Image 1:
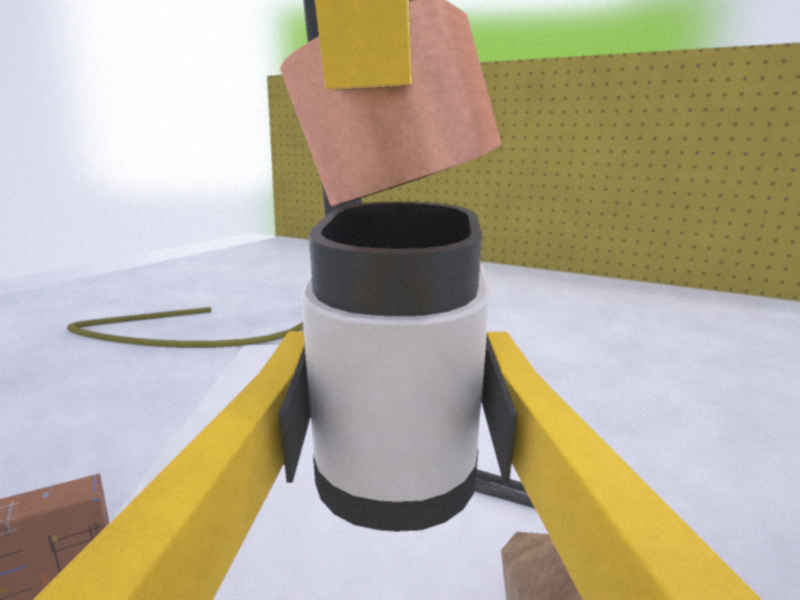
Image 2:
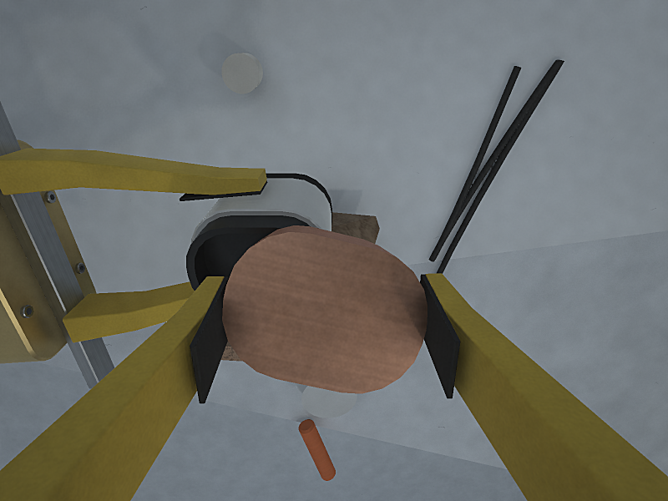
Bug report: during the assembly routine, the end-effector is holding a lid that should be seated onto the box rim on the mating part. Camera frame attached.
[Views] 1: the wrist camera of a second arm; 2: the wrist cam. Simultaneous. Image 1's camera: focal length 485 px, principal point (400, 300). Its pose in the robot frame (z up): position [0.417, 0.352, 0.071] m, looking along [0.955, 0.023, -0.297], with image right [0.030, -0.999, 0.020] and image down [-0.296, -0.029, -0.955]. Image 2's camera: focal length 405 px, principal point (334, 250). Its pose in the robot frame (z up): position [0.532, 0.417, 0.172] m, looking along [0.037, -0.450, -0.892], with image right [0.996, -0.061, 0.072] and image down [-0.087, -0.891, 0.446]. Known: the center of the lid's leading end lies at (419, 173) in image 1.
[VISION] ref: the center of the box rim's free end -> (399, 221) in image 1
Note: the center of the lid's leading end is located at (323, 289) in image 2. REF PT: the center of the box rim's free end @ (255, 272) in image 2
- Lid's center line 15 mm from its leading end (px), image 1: (398, 106)
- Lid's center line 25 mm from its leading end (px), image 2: (326, 311)
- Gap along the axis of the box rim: 6.4 mm
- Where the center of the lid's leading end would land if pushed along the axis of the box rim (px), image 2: (324, 279)
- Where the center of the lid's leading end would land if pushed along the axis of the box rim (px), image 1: (419, 201)

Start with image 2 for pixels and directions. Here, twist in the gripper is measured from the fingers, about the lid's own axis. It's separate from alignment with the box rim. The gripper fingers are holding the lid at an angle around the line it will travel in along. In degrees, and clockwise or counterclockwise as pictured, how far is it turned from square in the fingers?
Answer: 14 degrees, clockwise

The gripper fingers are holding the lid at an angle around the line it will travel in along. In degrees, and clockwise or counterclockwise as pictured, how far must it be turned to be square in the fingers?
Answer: 14 degrees, counterclockwise

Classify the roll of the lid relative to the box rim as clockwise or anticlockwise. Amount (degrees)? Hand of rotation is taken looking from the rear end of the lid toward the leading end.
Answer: Clockwise, 14 deg

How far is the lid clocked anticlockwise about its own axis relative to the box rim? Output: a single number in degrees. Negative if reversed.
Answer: -14

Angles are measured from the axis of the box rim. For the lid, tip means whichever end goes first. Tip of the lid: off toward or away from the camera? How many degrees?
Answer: Away, 20°

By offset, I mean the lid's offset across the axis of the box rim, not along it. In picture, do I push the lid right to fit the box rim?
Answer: No

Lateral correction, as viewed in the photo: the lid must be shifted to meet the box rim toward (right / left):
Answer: Left

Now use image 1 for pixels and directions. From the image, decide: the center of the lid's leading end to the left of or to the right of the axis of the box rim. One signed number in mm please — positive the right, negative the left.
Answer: 4.1

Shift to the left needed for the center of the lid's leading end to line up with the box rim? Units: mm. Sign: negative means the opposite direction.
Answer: 4.1

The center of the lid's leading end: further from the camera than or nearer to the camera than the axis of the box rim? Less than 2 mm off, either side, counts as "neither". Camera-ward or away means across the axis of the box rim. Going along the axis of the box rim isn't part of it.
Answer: Further

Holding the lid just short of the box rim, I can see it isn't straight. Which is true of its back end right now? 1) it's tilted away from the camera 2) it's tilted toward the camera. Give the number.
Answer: 1

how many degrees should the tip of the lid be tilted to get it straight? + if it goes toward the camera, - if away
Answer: -5°
